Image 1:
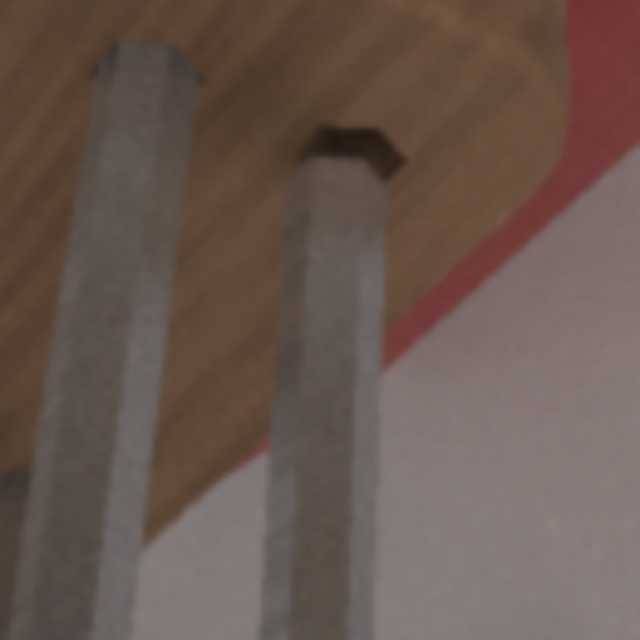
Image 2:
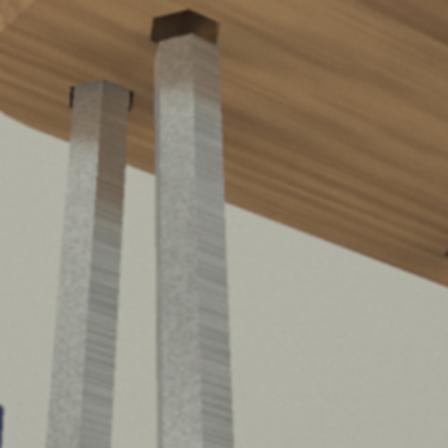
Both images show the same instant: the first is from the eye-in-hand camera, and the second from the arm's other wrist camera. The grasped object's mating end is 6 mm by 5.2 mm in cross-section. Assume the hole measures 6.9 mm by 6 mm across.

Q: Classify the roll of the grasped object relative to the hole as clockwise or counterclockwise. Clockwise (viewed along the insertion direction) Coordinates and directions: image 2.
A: clockwise
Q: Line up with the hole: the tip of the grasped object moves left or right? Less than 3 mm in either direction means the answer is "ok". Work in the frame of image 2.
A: ok
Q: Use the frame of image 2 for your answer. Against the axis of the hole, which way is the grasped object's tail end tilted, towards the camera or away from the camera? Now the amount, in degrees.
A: towards, 1.0 degrees
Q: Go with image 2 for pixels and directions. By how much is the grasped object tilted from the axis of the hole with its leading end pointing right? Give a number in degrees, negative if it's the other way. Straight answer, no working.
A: -2.3
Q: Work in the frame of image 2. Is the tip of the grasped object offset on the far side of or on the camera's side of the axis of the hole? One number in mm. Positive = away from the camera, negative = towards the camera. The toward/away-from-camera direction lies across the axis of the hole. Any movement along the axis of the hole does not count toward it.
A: 0.8
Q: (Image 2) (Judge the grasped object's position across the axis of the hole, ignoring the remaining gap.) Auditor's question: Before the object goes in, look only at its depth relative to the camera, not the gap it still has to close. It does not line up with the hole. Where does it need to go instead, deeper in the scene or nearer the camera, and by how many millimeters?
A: Nearer the camera, 0.8 mm
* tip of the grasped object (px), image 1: (336, 180)
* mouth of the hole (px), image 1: (350, 159)
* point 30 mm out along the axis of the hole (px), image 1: (320, 606)
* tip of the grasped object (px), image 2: (186, 51)
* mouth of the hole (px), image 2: (184, 32)
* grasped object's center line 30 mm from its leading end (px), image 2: (193, 369)
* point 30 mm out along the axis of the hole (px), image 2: (176, 348)
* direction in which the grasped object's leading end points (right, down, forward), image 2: [0.00, -0.81, 0.59]
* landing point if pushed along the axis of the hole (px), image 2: (186, 37)
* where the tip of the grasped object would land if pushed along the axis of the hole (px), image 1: (337, 160)
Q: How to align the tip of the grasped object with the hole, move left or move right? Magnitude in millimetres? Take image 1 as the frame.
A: right, 0.7 mm
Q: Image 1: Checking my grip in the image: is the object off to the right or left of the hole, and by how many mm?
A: Left, 0.7 mm
